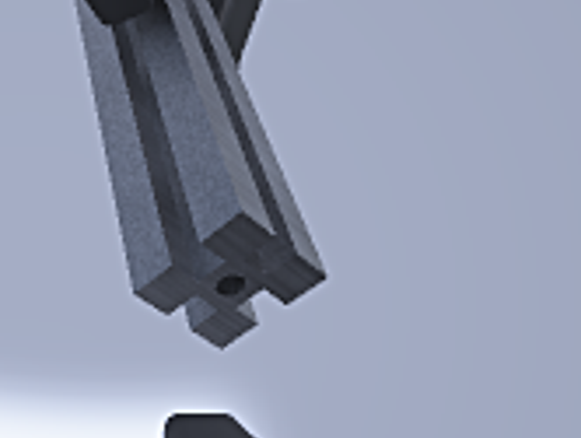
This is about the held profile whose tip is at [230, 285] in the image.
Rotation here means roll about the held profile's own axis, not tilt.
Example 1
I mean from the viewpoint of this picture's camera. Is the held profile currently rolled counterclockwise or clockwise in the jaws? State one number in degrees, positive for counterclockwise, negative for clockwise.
+13

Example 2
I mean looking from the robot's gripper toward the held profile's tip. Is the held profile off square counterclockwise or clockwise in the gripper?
Clockwise

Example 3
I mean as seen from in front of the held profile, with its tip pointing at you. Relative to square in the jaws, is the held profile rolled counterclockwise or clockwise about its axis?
Counterclockwise

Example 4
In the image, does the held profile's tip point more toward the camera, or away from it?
Toward

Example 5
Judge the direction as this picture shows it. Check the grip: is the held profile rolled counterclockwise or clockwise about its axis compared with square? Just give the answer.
Counterclockwise
